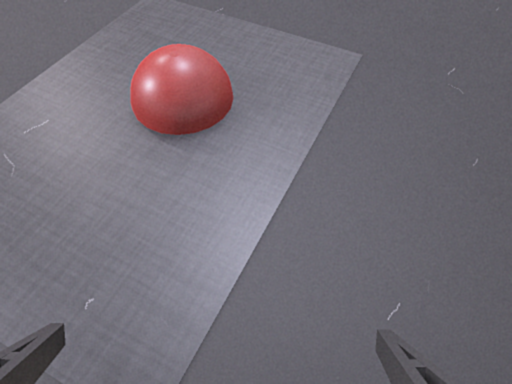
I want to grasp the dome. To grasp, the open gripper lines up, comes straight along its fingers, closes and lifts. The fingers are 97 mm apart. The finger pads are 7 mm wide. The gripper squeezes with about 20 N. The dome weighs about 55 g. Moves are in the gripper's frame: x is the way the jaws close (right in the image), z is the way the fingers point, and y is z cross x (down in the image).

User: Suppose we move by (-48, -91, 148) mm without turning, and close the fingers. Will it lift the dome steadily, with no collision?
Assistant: Yes

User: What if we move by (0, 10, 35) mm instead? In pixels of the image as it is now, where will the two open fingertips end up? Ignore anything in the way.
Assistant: (110, 310) and (346, 314)
